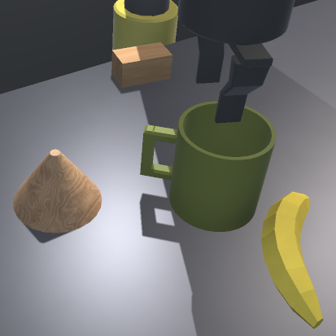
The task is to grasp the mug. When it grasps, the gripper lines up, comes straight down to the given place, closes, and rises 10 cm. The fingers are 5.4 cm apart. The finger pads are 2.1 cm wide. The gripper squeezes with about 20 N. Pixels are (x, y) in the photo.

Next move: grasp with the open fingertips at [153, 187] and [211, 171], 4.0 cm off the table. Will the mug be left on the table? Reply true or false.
false
